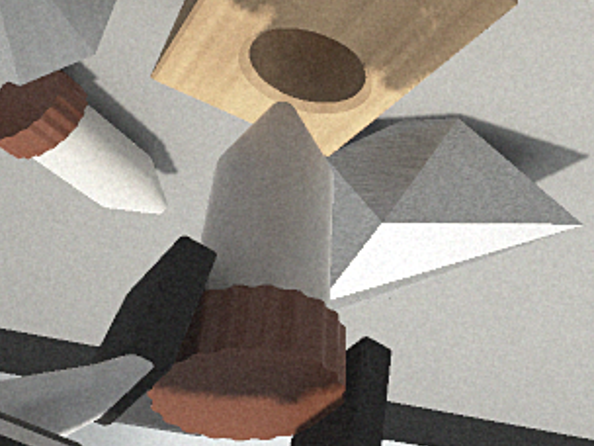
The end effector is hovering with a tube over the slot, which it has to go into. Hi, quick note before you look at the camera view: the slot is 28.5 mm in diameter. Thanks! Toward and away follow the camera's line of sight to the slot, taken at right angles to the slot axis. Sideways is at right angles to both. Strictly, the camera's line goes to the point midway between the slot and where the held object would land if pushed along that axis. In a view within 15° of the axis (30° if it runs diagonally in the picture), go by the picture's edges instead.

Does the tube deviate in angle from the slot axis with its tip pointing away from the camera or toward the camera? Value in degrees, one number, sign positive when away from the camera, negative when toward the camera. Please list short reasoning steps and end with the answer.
If it were straight, the tube would be seen about 57° from end-on
It's seen about 41° from end-on
Its back end leans 57 - 41 = 16° toward the camera, so its tip points away from the camera
Final answer: 16
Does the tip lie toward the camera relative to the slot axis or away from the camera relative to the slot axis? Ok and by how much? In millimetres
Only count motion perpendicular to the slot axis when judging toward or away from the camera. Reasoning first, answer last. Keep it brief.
Tip at (282, 111), slot at (306, 74)
Gap along the axis ≈ 9.3 mm
Pushed straight in, it lands at (291, 81)
Its miss has a component of 10.6 px away from the camera
Scale that way ≈ 2.39 px/mm
Offset = 10.6 / 2.39 = 4.4 mm
Final answer: away, 4.4 mm
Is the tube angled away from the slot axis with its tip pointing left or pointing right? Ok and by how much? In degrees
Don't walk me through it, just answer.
left, 7°
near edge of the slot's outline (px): (317, 38)
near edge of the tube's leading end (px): (285, 101)
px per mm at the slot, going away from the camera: 2.4
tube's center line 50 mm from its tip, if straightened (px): (220, 314)
